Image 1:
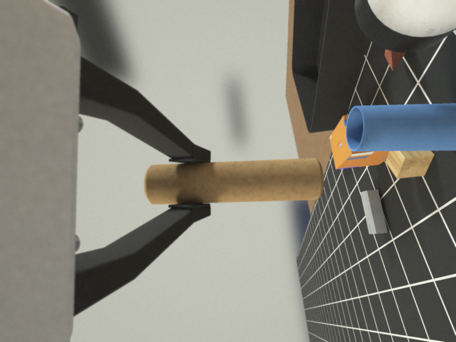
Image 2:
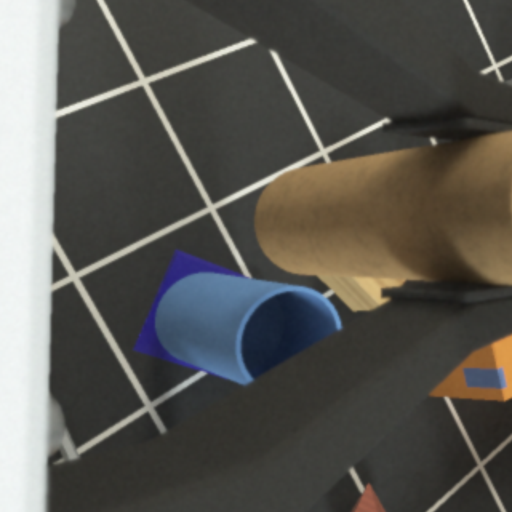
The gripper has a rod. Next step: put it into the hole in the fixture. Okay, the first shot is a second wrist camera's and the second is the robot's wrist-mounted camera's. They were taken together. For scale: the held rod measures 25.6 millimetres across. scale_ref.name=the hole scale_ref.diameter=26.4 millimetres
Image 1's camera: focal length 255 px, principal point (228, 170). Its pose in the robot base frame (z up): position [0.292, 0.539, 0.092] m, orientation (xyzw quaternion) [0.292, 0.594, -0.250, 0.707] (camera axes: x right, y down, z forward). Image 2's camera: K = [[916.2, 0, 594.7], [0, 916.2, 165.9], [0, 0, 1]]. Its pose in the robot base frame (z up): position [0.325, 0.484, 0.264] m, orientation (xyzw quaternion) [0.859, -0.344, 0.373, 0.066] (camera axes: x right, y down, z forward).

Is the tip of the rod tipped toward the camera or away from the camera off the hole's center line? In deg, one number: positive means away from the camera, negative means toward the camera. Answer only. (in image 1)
0.8
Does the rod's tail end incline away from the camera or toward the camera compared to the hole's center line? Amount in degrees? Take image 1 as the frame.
toward, 0.8°
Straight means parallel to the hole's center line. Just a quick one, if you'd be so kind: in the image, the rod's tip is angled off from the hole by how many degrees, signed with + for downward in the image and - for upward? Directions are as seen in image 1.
-1.9°
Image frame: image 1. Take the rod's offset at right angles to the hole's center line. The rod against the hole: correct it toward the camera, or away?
away
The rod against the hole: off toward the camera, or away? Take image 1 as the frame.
toward the camera
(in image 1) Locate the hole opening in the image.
(354, 128)
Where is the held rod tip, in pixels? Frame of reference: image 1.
(318, 178)
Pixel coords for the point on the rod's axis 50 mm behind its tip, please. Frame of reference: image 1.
(237, 181)
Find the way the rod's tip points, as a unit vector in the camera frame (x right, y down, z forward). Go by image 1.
[1.00, -0.04, -0.07]
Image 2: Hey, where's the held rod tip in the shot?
(304, 220)
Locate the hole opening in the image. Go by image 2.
(291, 341)
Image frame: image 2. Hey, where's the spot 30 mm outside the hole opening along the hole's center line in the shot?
(341, 354)
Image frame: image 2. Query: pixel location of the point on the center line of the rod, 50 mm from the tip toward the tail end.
(407, 214)
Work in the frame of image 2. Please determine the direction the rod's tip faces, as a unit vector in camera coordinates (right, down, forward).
[-0.65, 0.07, 0.76]
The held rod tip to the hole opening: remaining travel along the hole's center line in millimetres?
24.8 mm
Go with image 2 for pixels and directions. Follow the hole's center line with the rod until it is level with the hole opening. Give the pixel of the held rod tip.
(265, 219)
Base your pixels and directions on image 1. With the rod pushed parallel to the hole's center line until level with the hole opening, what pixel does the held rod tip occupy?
(360, 178)
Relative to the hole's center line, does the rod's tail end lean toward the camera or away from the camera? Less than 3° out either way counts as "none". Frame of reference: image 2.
none
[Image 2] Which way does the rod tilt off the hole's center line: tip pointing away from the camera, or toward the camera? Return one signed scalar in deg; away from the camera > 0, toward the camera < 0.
0.9
